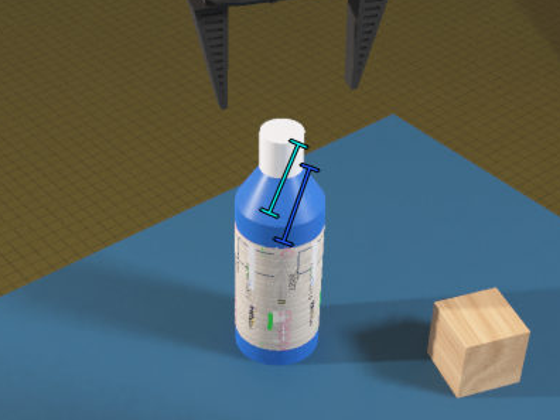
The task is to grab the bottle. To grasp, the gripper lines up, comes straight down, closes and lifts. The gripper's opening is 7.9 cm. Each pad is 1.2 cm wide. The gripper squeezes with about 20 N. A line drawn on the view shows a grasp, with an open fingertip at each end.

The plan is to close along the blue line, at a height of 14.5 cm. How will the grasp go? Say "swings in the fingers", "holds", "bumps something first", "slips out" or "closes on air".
bumps something first
